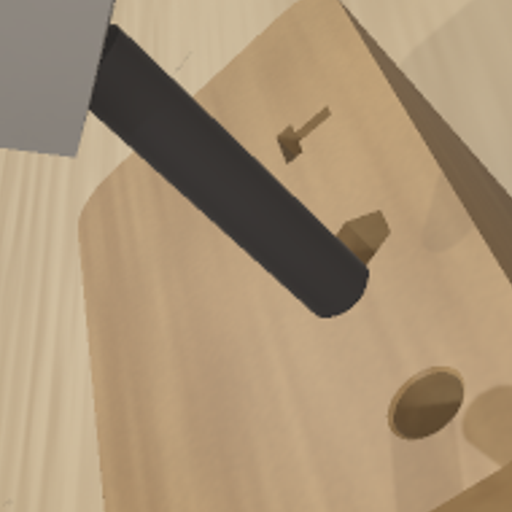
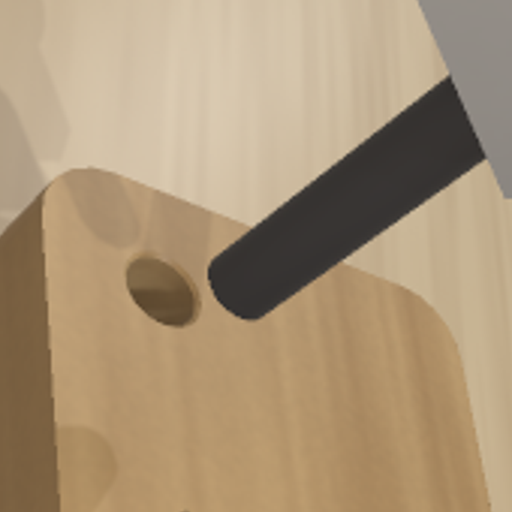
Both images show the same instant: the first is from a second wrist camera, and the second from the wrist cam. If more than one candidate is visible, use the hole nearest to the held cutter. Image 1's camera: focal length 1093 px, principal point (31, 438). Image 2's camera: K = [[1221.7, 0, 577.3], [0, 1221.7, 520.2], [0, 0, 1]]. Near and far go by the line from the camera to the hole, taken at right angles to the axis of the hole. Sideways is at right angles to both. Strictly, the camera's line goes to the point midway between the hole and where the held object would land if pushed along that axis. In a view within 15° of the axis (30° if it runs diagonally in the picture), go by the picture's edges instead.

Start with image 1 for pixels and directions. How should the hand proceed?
Tilt the held cutter's rear end 2° toward the camera, pivoting on its leading end. Shift the held cutter 1.6 mm down in the image and 4.4 mm toward the camera. Then push it straight in.
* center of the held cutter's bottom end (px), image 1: (344, 293)
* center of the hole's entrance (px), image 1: (425, 402)
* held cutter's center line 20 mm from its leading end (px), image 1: (135, 99)
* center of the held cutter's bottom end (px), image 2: (234, 290)
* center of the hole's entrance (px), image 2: (163, 289)
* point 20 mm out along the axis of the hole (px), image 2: (353, 124)
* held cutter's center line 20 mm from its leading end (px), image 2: (460, 123)
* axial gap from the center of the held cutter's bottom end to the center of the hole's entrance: 7.8 mm
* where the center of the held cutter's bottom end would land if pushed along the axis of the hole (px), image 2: (164, 348)
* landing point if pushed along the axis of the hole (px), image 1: (410, 356)

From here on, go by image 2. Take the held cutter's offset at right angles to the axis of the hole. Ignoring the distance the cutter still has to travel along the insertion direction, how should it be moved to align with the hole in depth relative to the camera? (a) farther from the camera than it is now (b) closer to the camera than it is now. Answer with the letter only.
a

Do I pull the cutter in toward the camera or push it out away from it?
Push it out away from the camera, 3.7 mm.
